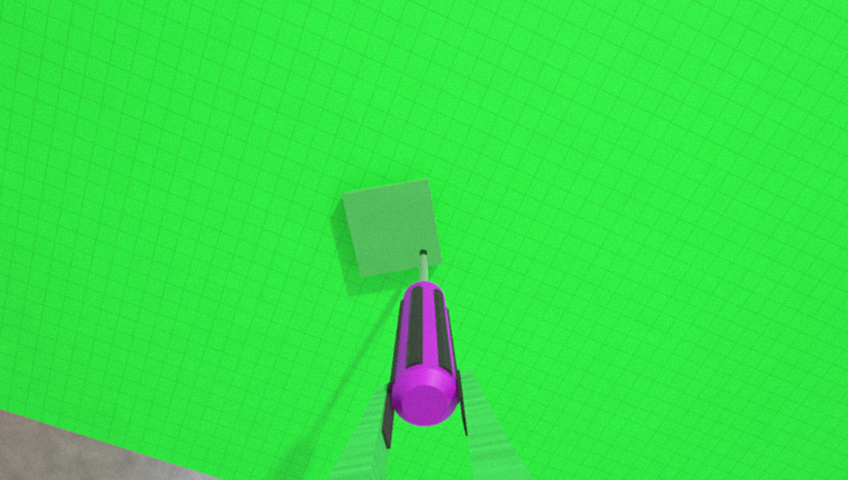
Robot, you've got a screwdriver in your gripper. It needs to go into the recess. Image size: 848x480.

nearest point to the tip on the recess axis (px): [422, 256]
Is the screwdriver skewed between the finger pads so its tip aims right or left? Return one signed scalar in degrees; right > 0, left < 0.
-1
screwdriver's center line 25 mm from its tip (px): [423, 272]
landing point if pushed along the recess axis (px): [423, 254]
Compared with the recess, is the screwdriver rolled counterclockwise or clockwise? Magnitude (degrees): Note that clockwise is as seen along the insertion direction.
Hard to tell from this view: somewhere between 11° clockwise and 23° counterclockwise. I'd look again from closer, or from another side.
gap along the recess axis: 5 mm
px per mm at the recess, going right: 1.7
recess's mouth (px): [422, 253]
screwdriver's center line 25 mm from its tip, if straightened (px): [423, 273]
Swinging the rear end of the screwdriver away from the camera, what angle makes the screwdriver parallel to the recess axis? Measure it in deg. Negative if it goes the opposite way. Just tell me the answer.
2
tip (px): [423, 257]
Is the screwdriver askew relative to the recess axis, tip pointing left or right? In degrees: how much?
0°
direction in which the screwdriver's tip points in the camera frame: [-0.01, -0.25, 0.97]
